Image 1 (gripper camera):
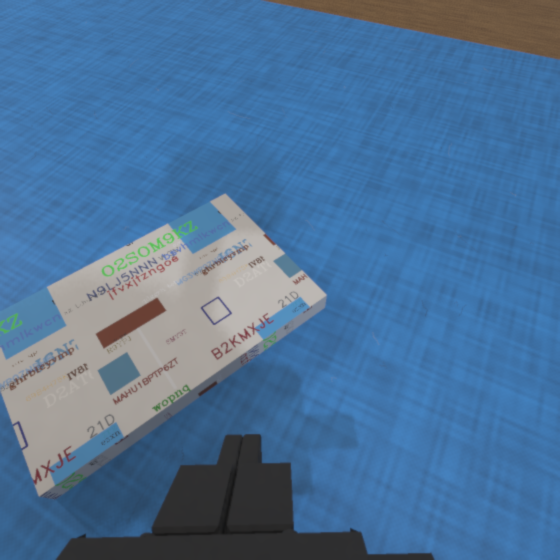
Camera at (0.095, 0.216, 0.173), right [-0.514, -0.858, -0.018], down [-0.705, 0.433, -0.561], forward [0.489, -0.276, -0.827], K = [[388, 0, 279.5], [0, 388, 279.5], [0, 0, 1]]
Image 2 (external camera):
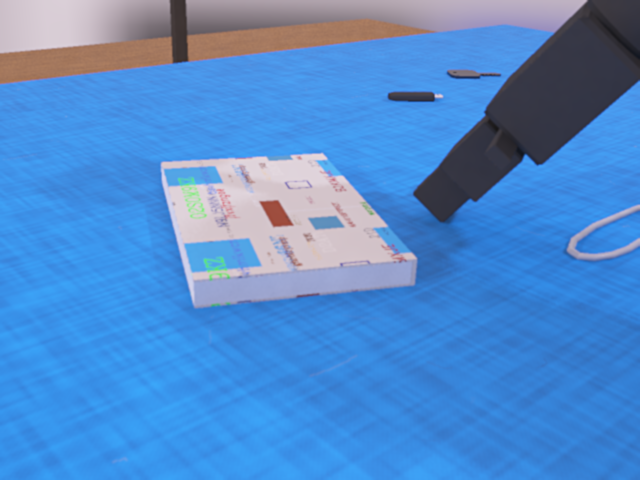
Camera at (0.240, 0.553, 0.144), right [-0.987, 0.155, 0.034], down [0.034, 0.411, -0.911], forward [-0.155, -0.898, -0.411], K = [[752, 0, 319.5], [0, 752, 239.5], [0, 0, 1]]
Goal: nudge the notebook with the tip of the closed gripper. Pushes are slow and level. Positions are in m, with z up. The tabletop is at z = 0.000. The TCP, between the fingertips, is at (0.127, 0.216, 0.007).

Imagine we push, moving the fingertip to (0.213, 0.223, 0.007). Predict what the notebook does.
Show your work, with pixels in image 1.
The push goes from (244, 458) to (151, 306).
In image 1, it goes mostly up.
The center of mass is at (157, 315).
The push's line passes through the center of mass.
Pushing up, through the center of mass, slides it with almost no turn.
Answer: It slides along with almost no turn.
